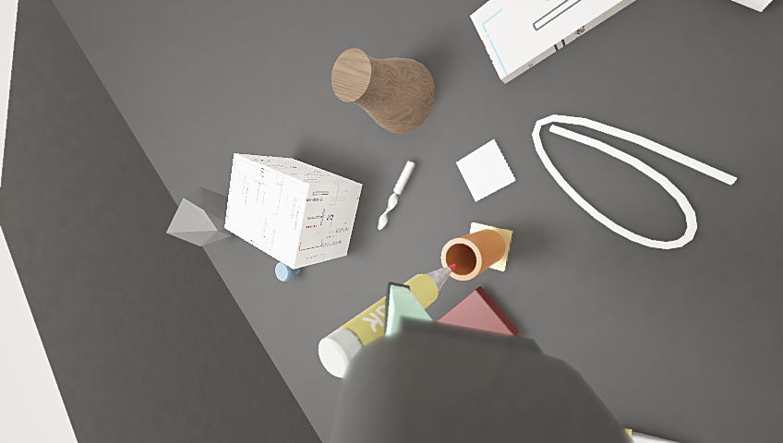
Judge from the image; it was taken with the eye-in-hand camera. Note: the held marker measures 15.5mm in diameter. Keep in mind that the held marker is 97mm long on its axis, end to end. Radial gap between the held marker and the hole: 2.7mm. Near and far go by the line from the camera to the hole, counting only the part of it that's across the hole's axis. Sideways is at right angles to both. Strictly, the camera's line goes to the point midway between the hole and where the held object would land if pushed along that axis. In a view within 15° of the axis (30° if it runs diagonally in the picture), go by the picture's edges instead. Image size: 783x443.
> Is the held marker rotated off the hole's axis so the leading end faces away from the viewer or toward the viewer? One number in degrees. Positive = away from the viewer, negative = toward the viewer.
-9.1
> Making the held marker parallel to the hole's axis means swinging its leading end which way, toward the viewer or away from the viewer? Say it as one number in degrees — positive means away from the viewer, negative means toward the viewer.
9.1
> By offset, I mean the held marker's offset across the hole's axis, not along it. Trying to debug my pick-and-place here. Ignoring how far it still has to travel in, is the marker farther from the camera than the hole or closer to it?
Closer
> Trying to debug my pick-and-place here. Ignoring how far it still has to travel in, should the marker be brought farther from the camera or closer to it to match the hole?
Farther
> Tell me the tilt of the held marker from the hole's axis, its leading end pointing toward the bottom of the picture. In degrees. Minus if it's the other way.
-6.2
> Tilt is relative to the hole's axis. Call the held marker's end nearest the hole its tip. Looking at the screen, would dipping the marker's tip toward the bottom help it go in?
Yes
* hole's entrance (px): x=460, y=259
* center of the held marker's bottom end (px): x=454, y=265
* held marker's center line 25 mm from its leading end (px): x=432, y=282
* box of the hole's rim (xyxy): [445, 243, 476, 275]
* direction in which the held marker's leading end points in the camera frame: [0.60, -0.25, 0.76]
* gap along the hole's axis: 0.0206 m
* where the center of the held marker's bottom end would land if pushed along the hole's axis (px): x=467, y=259
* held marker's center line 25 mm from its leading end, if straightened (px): x=435, y=274
